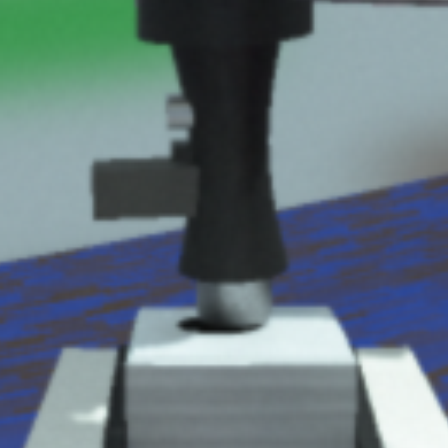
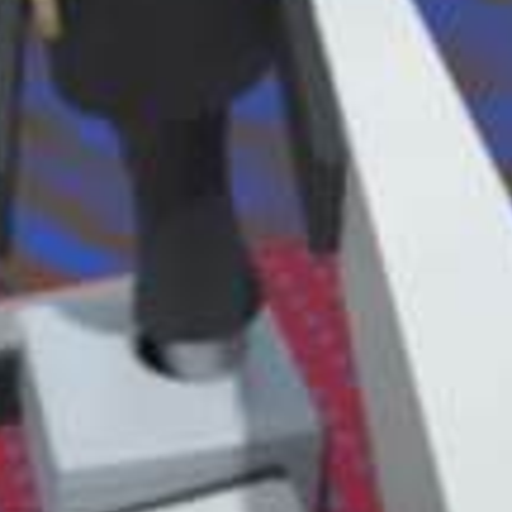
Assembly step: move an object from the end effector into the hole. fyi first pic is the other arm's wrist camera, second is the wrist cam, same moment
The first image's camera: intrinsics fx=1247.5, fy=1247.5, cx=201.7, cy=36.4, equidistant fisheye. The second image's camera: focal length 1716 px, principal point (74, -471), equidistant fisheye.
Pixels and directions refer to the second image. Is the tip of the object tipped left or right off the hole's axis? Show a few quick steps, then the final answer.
Tip at (205, 350)
30 mm back along its center line: (163, 71)
If it were straight, that would be at (213, 70)
The difference has a component of 49.6 px left
At about 12.26 px/mm, that's 49.6 / 12.26 = 4.0 mm
Its tail end leans asin(4.0 / 30) = 8° that way, so its tip points right
Answer: right
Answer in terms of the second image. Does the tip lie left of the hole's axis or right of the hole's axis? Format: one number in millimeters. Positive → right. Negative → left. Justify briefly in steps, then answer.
Tip at (205, 350), hole at (185, 346)
Gap along the axis ≈ 0.7 mm
Pushed straight in, it lands at (205, 356)
Its miss has a component of 19.9 px right
Scale that way ≈ 11.1 px/mm
Offset = 19.9 / 11.1 = 1.8 mm
Answer: 1.8
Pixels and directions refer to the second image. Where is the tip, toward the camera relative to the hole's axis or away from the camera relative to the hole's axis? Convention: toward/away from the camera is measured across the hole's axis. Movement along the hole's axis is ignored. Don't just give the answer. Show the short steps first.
The second image: tip at (205, 350), hole at (185, 346)
The first image: tip at (235, 315), hole at (219, 324)
Let g be the gap along the axis, d the offset away from the second image's camera, and s the offset to the right in the second image
s ≈ 1.8 mm
In the second image it looks -0.3 mm out along the axis: 0.76 g + 0.65 d = -0.3
In the first image it looks 1.7 mm across the axis (right is positive): -0.97 d + 0.23 s = 1.7
Solving: g = 0.7 mm, d = -1.3 mm
Answer: toward
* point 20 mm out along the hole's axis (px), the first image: (220, 139)
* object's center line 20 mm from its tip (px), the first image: (228, 135)
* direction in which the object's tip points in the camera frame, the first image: [0.04, 0.99, 0.13]
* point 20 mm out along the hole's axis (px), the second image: (189, 168)
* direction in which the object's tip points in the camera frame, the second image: [0.15, 0.97, 0.21]
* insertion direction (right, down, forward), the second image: [0.01, 0.97, 0.23]
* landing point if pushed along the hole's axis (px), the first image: (235, 321)
